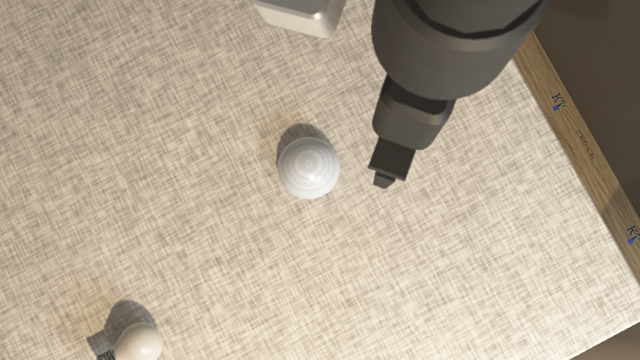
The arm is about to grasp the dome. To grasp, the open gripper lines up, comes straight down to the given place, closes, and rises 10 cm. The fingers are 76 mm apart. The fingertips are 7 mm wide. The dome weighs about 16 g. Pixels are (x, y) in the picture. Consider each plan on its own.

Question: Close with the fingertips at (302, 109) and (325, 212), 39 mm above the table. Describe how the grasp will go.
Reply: The fingers miss it, and close on air.

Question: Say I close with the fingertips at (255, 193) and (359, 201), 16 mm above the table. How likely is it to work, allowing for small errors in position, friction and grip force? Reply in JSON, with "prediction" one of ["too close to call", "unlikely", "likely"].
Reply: {"prediction": "unlikely"}
